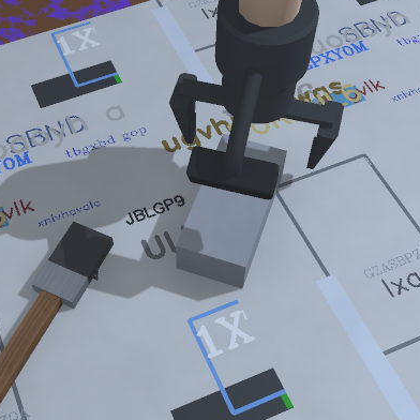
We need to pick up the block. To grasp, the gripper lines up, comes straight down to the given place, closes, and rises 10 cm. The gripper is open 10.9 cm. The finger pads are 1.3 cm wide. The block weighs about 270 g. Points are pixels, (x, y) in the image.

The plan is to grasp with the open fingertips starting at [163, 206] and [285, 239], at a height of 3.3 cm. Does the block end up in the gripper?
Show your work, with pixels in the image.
Way in: clear.
The fingers overlap it by 0.5 cm from their tips.
Width at the pads: 6.0 cm
Once gripped, the pads press on it head-on.
Weight: about 270 g
Center of mass: [232, 208], 2.5 cm horizontally from the middle of where it's gripped
The pads can hold that.
Answer: Yes.
